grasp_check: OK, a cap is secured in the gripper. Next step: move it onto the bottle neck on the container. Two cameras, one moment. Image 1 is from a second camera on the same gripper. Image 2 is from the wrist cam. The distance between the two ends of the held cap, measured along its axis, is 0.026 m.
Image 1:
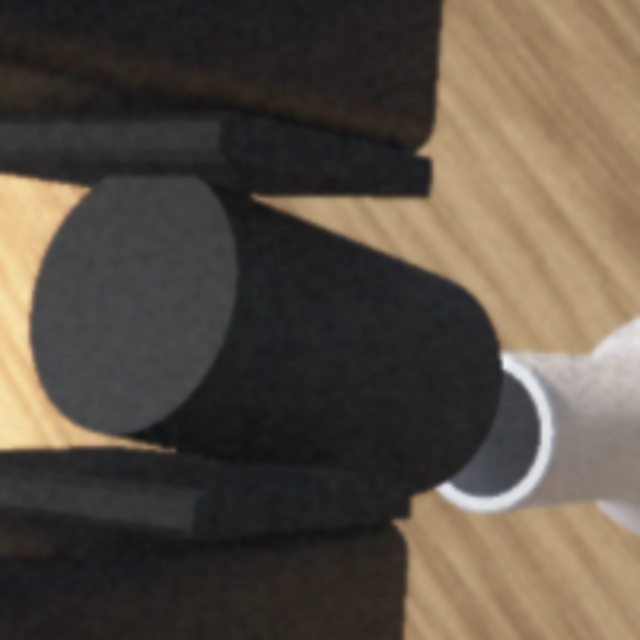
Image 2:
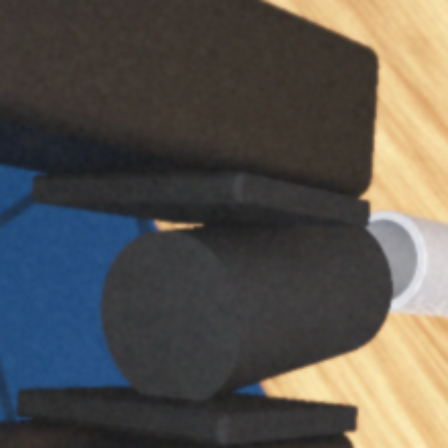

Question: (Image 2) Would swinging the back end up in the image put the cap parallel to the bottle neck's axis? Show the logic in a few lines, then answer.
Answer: Leading end at [330, 283]
20 mm back along its center line: [213, 309]
If it were straight, that would be at [203, 270]
The difference has a component of 36.8 px down in the image
At about 11.47 px/mm, that's 36.8 / 11.47 = 3.2 mm
Its back end leans asin(3.2 / 20) = 9° that way, so its leading end points up in the image
Final answer: yes
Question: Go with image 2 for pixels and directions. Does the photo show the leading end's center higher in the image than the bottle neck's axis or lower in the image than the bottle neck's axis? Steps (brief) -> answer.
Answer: Leading end at [330, 283], bottle neck at [380, 260]
Gap along the axis ≈ 9.7 mm
Pushed straight on, it lands at [380, 288]
Its miss has a component of 27.9 px down in the image
Scale that way ≈ 9.12 px/mm
Offset = 27.9 / 9.12 = 3.1 mm
Final answer: lower
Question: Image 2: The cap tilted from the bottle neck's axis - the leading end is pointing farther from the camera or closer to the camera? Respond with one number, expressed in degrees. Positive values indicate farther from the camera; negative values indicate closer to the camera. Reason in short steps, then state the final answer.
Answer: Leading end at [330, 283]
20 mm back along its center line: [213, 309]
If it were straight, that would be at [203, 270]
The difference has a component of 11.8 px closer to the camera
At about 8.92 px/mm, that's 11.8 / 8.92 = 1.3 mm
Its back end leans asin(1.3 / 20) = 4° that way, so its leading end points farther from the camera
Final answer: 4
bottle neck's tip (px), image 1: [482, 431]
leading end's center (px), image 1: [408, 385]
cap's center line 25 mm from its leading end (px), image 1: [142, 301]
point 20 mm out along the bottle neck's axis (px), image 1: [313, 435]
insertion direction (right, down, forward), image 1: [0.51, 0.06, 0.86]
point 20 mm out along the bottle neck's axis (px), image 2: [271, 245]
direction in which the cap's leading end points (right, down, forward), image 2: [0.47, -0.11, 0.88]
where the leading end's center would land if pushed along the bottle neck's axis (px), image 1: [484, 386]
